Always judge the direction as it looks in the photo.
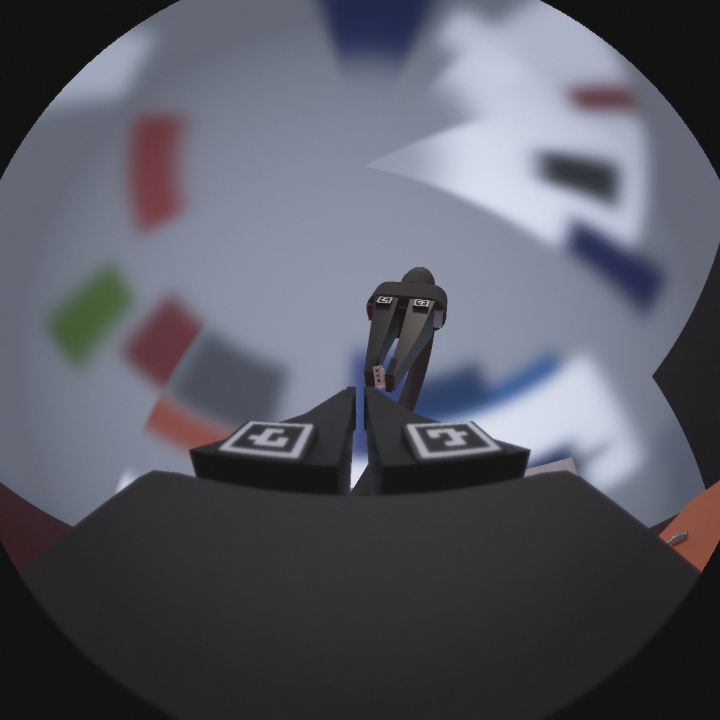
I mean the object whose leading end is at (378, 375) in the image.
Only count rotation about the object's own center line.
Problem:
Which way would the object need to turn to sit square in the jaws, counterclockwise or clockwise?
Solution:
Clockwise
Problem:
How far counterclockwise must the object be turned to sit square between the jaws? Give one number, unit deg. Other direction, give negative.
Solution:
-20
